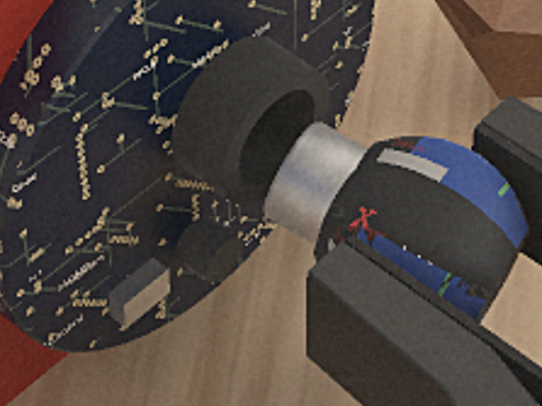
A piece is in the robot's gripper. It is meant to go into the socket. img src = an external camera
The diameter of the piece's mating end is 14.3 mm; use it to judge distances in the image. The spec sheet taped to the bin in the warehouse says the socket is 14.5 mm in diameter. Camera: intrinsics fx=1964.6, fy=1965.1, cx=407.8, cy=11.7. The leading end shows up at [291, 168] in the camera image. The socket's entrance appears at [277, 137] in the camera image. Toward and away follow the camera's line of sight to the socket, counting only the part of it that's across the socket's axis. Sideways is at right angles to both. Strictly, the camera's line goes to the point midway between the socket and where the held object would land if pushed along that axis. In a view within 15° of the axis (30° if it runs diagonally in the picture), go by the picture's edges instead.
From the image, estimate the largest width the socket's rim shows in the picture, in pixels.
111
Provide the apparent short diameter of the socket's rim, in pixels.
51
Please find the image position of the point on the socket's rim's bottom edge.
[245, 183]
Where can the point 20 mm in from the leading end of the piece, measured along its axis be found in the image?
[424, 243]
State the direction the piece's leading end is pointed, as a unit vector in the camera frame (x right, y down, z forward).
[-0.87, -0.47, 0.17]
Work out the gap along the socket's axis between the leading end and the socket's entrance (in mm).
3.4
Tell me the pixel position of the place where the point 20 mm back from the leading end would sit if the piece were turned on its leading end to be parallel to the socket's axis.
[407, 249]
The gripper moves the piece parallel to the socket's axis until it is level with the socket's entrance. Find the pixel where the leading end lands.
[271, 154]
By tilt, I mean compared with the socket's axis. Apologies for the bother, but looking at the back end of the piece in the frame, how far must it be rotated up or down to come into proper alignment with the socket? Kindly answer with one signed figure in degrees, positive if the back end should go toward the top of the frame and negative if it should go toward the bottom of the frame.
-5°
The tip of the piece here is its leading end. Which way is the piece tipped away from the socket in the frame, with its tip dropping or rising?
dropping
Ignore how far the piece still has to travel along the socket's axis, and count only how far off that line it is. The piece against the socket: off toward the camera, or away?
away
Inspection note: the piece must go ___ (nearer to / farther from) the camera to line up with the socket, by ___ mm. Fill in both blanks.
Nearer to, 1.5 mm
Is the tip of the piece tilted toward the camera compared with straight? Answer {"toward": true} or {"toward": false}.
{"toward": true}
